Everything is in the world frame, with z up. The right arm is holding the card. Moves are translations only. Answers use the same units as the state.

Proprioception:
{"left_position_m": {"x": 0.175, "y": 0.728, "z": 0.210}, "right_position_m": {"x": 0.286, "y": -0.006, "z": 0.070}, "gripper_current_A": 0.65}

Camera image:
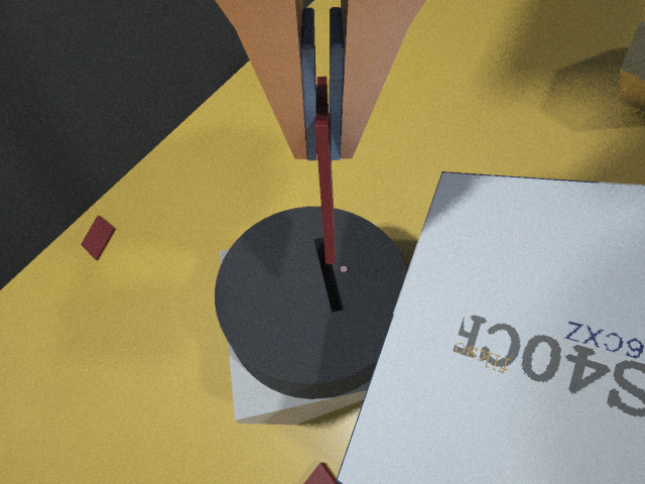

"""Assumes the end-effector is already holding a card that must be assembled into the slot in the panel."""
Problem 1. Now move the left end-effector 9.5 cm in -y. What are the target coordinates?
{"x": 0.175, "y": 0.633, "z": 0.210}
